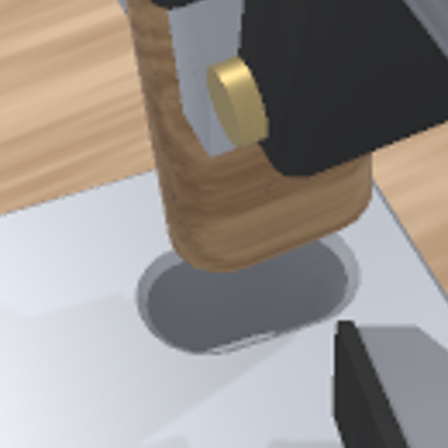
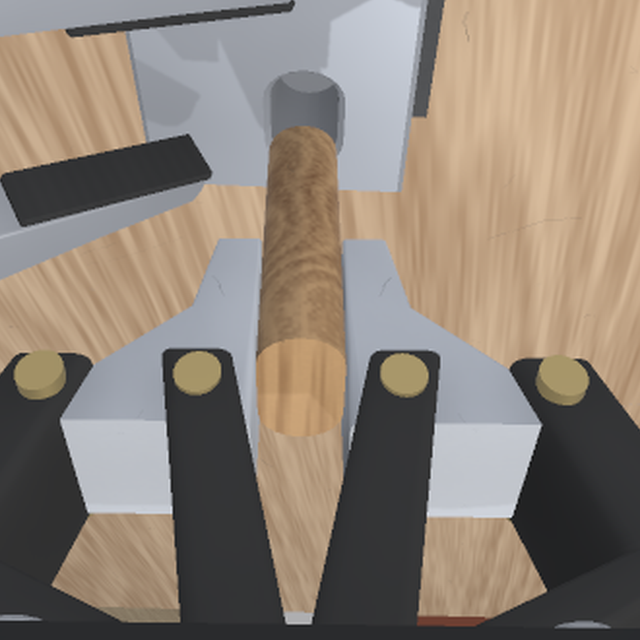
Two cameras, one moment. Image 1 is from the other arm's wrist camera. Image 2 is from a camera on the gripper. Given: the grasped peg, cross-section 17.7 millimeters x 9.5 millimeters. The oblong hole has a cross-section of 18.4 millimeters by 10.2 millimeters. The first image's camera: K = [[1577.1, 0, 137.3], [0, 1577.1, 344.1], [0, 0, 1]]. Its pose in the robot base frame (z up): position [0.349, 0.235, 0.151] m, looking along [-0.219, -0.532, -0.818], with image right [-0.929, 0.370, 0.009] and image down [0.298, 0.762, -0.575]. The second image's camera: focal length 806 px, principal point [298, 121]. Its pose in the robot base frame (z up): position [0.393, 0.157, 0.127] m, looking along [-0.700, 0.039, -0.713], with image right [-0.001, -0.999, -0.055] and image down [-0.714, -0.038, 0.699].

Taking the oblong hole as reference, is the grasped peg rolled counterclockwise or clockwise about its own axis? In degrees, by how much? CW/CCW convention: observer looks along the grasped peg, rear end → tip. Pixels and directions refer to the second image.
0 degrees
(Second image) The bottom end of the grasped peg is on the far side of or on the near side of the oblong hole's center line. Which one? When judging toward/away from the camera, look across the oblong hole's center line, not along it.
Far side
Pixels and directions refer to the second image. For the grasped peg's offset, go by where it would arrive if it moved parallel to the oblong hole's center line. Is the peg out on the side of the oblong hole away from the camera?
Yes
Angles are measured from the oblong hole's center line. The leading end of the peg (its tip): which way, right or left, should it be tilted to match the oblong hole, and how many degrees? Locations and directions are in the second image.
Right, 2°
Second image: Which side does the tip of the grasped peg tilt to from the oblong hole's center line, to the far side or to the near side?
Far side
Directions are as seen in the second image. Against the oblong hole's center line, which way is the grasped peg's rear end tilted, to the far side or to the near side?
Near side
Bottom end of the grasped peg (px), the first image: [270, 208]
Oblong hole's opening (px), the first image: [248, 284]
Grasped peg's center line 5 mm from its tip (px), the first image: [266, 169]
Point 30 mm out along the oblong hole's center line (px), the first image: [276, 32]
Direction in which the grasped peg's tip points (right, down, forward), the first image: [0.13, 0.56, 0.82]
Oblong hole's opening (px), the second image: [304, 121]
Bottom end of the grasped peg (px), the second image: [302, 174]
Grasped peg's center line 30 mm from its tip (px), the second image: [301, 346]
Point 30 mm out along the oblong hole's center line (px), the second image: [291, 290]
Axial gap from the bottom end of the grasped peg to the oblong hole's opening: 9.4 mm
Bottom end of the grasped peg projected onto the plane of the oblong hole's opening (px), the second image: [305, 128]
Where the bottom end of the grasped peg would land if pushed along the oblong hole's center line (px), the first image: [261, 277]
